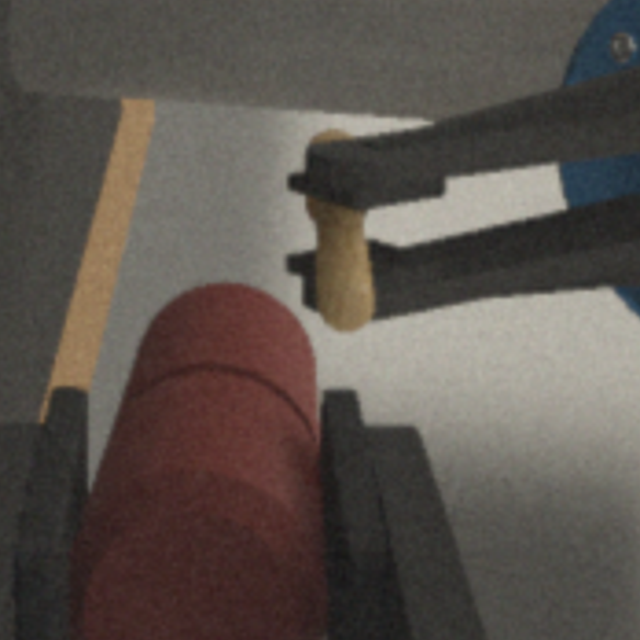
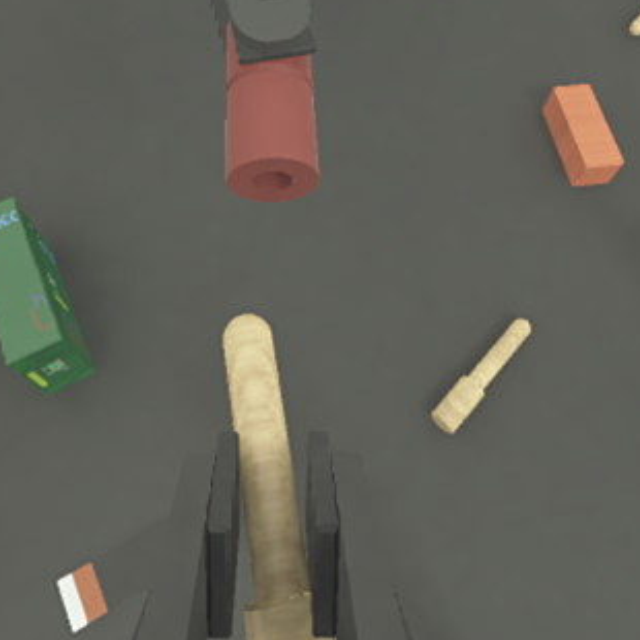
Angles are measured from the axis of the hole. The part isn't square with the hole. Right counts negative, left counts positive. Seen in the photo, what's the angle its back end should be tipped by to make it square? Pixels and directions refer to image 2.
7°
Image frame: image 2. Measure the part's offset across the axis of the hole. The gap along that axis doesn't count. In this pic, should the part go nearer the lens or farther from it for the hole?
Farther
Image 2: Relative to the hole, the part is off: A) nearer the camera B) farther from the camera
A
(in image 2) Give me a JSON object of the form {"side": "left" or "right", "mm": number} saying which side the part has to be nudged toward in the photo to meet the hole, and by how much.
{"side": "right", "mm": 4.3}
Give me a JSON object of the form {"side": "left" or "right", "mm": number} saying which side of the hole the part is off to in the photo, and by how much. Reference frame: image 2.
{"side": "left", "mm": 4.3}
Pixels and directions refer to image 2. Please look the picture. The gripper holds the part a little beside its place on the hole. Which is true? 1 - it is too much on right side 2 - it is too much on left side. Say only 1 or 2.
2
